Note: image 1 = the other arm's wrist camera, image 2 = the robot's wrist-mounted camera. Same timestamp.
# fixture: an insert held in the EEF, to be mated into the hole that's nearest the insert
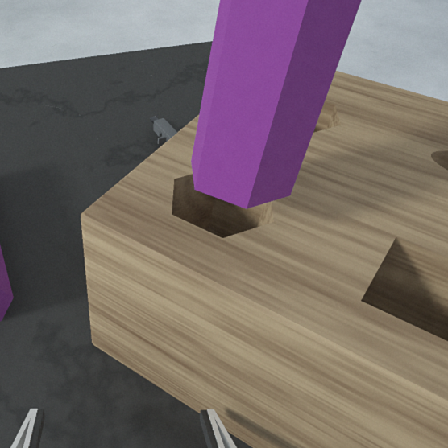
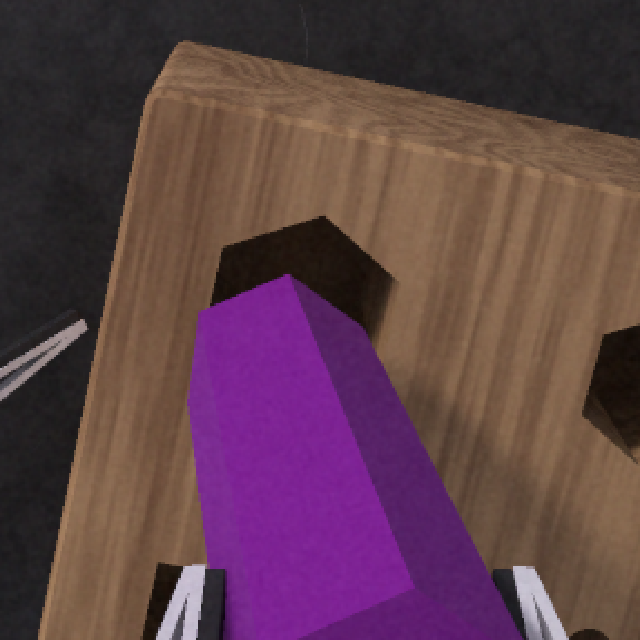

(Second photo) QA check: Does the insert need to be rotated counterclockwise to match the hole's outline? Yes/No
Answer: No
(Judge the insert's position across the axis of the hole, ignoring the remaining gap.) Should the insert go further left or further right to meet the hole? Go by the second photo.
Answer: right
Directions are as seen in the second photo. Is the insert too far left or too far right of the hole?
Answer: left
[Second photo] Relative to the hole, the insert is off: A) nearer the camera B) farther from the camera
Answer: B
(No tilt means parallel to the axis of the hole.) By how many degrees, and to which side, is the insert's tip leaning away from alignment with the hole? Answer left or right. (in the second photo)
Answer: 5.8 degrees, left
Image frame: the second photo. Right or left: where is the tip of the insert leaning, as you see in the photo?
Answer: left
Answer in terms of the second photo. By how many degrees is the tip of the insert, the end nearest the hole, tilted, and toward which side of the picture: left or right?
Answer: 5.8° to the left
